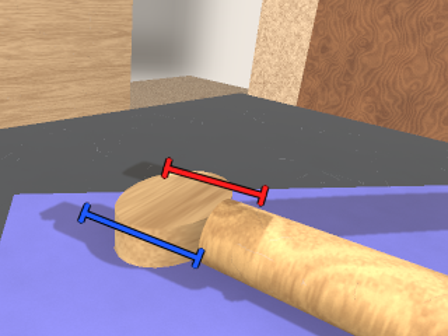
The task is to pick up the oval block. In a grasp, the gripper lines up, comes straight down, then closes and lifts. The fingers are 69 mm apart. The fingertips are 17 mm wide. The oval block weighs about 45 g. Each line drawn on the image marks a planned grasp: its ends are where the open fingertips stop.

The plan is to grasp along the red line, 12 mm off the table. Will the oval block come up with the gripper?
No.
